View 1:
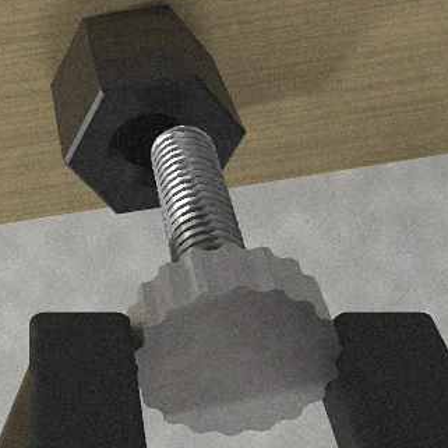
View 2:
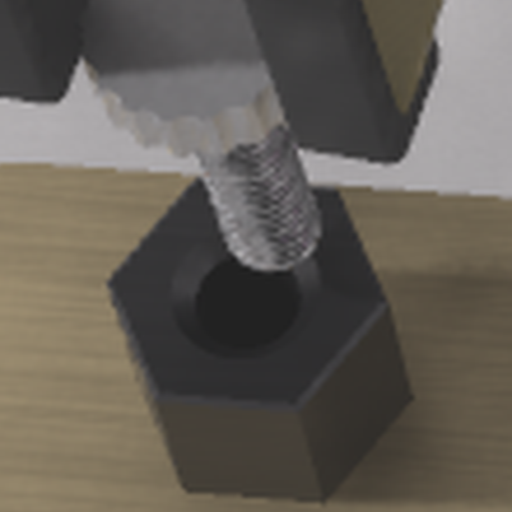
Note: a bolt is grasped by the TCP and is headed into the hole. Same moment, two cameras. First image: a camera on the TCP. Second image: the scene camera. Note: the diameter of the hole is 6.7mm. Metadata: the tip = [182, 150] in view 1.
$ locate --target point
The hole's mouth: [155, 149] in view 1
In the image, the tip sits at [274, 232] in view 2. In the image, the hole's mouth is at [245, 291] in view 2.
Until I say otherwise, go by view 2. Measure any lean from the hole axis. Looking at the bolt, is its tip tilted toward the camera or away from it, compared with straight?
toward
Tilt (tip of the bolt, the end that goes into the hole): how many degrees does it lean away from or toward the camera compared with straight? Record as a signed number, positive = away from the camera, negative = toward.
-4.1°
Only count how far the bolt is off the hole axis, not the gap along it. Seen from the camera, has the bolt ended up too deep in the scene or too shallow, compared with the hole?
Too deep
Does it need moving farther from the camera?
No.
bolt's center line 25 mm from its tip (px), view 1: [235, 361]
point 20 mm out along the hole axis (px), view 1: [202, 305]
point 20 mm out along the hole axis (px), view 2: [201, 142]
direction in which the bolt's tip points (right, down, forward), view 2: [0.27, 0.42, 0.87]
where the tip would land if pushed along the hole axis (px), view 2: [282, 259]
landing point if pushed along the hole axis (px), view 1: [174, 126]
